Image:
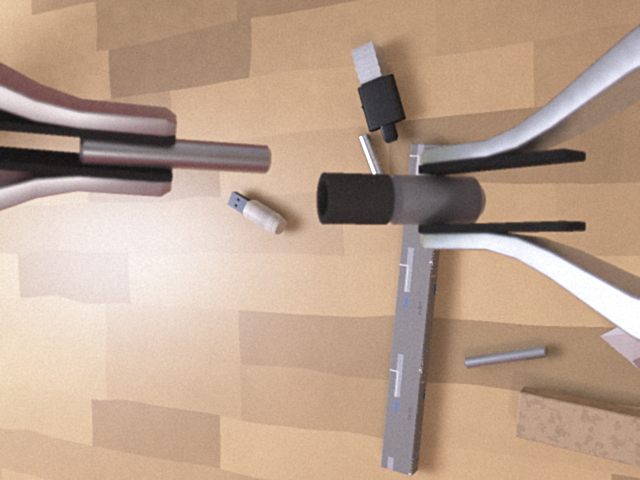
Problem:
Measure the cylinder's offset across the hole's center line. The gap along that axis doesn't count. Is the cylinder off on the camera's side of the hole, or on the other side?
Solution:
the other side

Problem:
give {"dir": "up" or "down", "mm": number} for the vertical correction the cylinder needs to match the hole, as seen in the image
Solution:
{"dir": "down", "mm": 7.8}

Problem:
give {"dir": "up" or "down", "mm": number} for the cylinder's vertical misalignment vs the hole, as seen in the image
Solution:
{"dir": "up", "mm": 7.8}

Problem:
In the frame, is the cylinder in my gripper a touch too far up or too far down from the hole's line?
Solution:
up

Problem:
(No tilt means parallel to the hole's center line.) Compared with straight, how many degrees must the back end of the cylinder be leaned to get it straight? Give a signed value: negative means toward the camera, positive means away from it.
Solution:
+5°

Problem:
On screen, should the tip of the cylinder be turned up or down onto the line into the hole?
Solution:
up

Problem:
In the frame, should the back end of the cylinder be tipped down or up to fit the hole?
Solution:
down
